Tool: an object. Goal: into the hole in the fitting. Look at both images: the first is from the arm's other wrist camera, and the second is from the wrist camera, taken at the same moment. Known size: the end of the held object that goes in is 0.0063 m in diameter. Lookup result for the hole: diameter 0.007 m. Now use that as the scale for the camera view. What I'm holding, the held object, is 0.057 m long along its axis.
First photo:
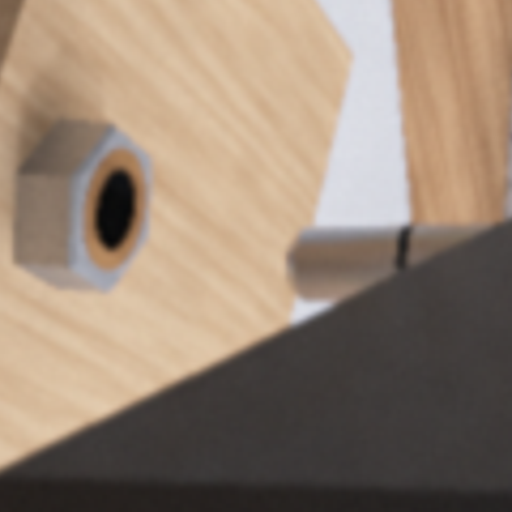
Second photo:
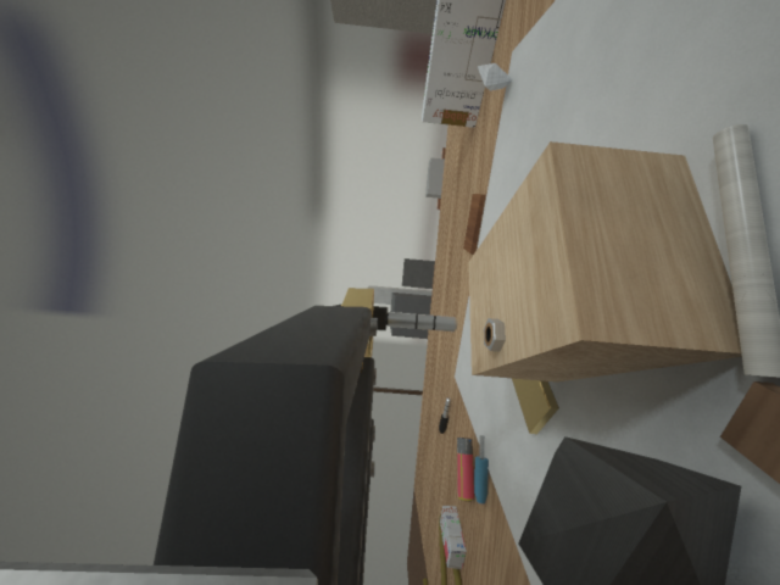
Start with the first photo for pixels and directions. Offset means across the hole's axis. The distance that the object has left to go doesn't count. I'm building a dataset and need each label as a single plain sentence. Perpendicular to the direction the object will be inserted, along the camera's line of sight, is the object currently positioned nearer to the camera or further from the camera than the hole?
It is positioned further from the camera.
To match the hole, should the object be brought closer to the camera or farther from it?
Closer
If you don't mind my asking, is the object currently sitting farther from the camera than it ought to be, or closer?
farther
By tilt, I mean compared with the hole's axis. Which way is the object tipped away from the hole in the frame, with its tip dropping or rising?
dropping
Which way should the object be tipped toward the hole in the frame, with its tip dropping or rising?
rising
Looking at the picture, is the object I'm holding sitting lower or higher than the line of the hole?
lower
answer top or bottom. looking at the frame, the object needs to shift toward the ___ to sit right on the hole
top
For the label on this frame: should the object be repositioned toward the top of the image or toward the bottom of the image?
Top
